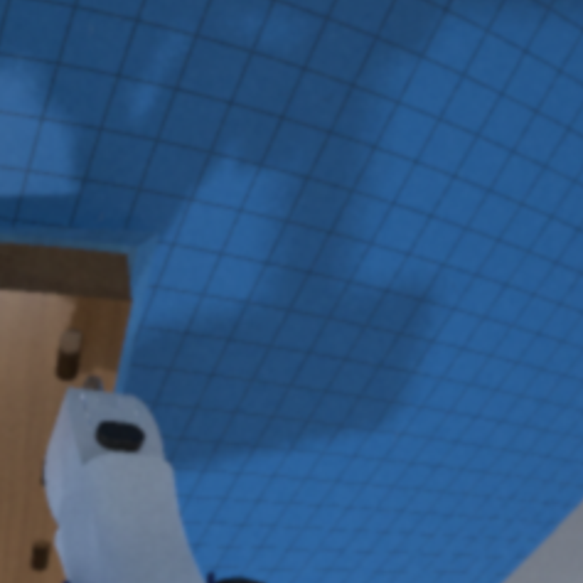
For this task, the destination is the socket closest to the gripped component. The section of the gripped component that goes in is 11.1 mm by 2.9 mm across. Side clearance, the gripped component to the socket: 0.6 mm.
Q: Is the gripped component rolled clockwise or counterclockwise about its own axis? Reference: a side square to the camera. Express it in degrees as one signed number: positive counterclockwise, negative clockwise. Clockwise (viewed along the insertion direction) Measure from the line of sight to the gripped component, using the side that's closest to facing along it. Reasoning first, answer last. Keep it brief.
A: Across its tip, its midline runs from (78, 397) to (93, 399)
Square to the camera, that would run from (78, 399) to (93, 396)
So it's rolled about 26° clockwise
Final answer: -26

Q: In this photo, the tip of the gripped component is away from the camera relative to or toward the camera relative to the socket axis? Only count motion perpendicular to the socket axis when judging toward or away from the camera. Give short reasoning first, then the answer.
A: Tip at (86, 398), socket at (69, 355)
Gap along the axis ≈ 8.3 mm
Pushed straight in, it lands at (85, 367)
Its miss has a component of 12.3 px away from the camera
Scale that way ≈ 4.25 px/mm
Offset = 12.3 / 4.25 = 2.9 mm
Final answer: Away

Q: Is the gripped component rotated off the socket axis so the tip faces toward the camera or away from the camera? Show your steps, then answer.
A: If it were straight, the gripped component would be seen about 42° from end-on
It's seen about 41° from end-on
Its tail end leans 42 - 41 = 1° toward the camera, so its tip points away from the camera
Final answer: Away

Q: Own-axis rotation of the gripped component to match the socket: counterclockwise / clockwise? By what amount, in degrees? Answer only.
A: 9 degrees counterclockwise
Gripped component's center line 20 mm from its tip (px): (105, 478)
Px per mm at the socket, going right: 5.6
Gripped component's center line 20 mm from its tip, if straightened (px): (88, 482)
